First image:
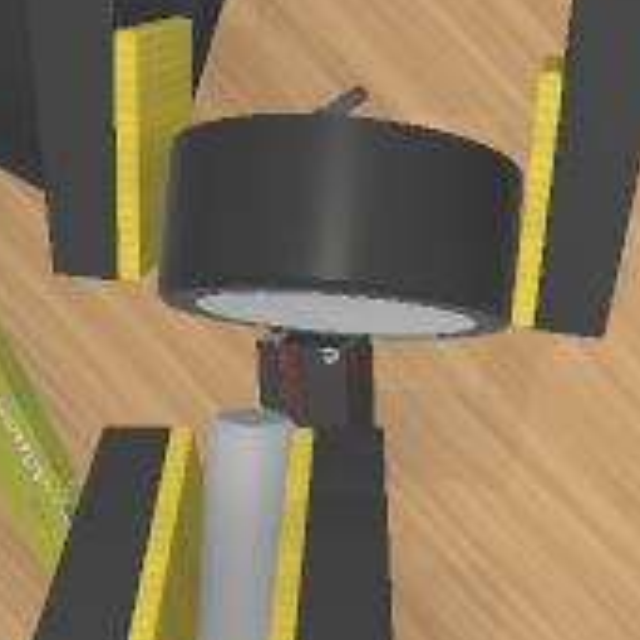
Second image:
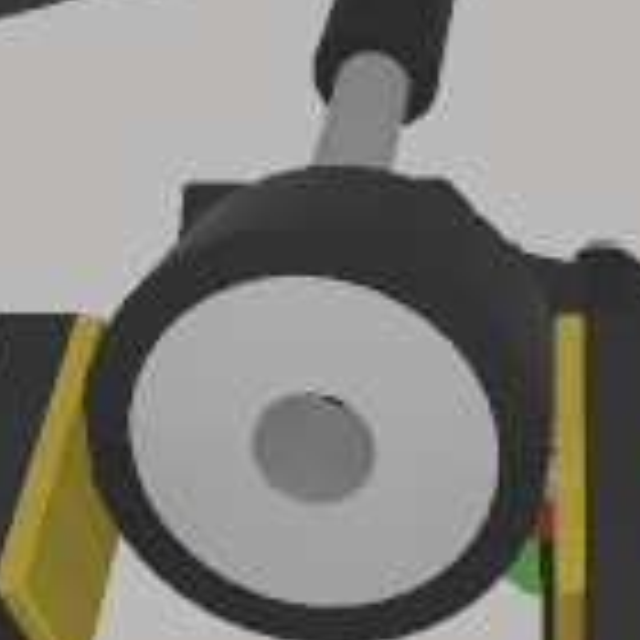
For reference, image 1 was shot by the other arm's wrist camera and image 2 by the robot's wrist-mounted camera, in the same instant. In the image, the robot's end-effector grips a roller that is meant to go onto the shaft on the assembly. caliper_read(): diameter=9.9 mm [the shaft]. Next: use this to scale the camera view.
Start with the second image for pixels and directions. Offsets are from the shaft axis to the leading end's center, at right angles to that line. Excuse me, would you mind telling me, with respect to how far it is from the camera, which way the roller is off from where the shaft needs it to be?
Too near the camera
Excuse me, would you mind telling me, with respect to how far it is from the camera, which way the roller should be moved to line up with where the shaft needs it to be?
Farther from the camera
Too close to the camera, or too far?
Too close.
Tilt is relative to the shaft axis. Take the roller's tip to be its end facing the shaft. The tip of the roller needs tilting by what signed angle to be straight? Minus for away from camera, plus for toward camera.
+16°
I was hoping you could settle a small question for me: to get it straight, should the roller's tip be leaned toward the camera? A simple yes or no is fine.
Yes
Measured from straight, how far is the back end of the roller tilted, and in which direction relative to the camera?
16°, toward the camera
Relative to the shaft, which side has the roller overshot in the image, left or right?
Right
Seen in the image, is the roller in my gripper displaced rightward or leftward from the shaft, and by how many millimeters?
Rightward, 5.2 mm
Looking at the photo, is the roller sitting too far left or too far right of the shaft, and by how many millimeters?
Too far right, 5.2 mm
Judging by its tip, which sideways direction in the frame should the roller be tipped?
Left
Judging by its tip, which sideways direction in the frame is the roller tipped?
Right
